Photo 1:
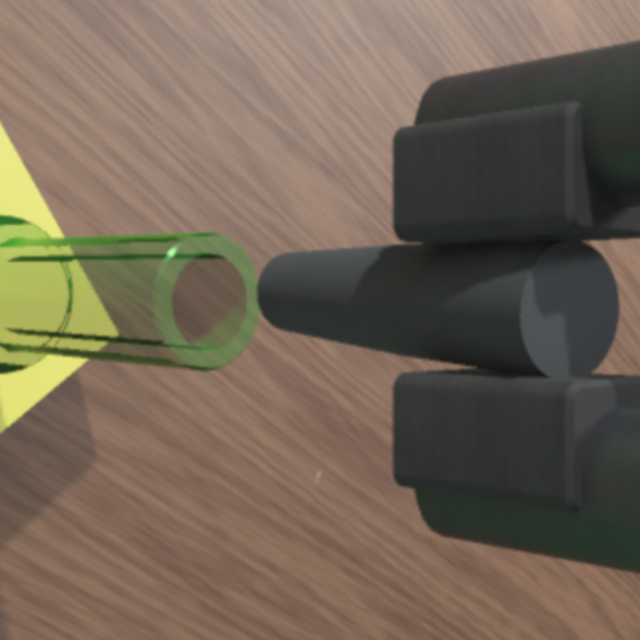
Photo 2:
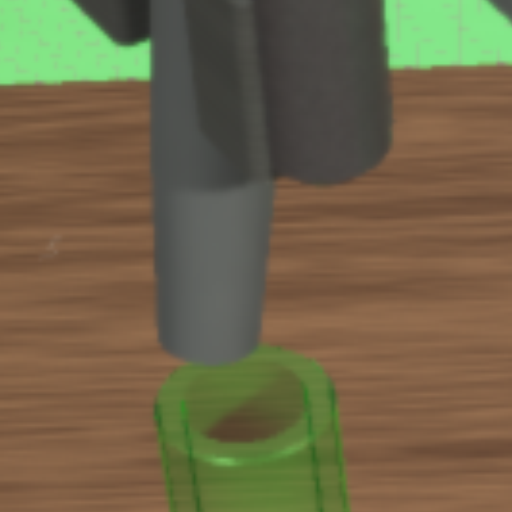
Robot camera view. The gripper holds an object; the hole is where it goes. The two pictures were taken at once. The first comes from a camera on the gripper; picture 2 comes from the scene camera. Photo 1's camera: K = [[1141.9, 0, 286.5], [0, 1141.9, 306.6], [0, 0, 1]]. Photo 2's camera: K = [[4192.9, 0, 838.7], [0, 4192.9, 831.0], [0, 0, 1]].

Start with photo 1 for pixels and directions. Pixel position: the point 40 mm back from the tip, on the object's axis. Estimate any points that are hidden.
x=541, y=309

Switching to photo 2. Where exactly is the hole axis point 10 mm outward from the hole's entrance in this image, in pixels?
x=233, y=318

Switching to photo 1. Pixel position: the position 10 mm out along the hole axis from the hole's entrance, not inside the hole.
x=265, y=303

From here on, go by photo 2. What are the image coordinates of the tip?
x=208, y=336

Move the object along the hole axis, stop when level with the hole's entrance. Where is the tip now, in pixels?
x=221, y=423

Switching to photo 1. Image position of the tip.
x=290, y=291

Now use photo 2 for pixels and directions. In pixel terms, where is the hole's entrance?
x=244, y=400

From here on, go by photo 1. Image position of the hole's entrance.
x=210, y=301

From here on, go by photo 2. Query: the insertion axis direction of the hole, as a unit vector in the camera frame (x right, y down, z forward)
[0.00, 0.68, 0.73]

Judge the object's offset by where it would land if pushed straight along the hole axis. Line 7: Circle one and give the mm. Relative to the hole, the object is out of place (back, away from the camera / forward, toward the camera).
Forward, toward the camera, 3 mm

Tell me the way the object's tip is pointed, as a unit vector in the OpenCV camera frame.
[-0.12, 0.76, 0.64]

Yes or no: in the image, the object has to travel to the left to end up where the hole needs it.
No

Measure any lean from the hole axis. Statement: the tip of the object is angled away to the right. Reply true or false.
false

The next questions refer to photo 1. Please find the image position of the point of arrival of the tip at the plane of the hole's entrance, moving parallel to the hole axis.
x=231, y=290

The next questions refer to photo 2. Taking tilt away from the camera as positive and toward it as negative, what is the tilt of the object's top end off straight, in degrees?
+6°

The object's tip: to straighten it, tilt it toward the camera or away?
Away, by 6°.
